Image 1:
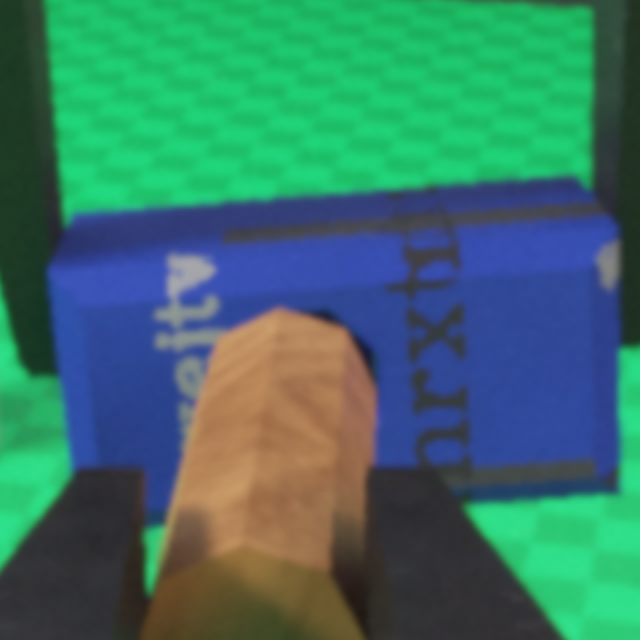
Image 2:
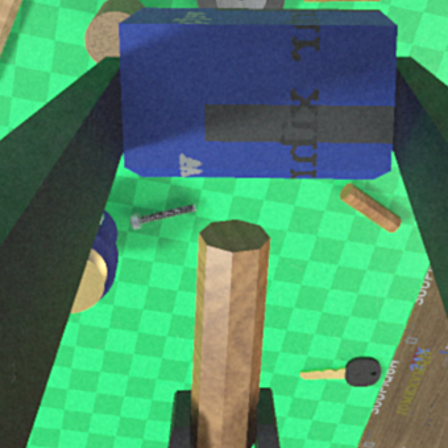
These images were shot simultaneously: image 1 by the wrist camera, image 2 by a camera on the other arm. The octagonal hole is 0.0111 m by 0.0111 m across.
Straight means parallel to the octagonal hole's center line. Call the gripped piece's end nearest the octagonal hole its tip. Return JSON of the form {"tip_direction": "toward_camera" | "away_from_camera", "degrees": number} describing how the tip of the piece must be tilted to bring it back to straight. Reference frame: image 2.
{"tip_direction": "away_from_camera", "degrees": 3}
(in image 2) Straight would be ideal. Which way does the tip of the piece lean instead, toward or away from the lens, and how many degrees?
Toward the lens, 3°
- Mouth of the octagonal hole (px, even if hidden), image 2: (240, 162)
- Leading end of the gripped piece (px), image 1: (286, 394)
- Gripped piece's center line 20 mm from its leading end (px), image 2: (228, 342)
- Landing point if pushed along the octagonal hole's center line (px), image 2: (234, 168)
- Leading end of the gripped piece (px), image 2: (234, 235)
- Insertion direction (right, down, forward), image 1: [0.01, -0.35, 0.94]
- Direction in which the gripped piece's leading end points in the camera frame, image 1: [0.06, -0.40, 0.91]
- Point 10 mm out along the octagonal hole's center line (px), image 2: (240, 220)
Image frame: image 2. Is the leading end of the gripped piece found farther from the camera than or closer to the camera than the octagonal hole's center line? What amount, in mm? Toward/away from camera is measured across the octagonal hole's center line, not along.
3 mm closer
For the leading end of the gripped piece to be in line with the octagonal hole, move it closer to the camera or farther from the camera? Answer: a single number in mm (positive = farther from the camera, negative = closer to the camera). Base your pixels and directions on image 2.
3
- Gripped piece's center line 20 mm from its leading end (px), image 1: (271, 506)
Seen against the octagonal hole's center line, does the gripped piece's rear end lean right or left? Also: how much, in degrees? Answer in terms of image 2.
3° left
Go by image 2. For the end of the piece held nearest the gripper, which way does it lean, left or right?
left
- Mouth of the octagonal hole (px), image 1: (300, 392)
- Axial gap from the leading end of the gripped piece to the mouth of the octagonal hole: 11 mm
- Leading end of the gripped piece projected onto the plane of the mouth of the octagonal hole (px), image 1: (284, 351)
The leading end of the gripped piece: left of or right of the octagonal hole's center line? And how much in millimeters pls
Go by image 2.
1 mm left
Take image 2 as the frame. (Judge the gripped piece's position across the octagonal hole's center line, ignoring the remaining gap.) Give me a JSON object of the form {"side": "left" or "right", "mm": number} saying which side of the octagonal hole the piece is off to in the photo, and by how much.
{"side": "left", "mm": 1}
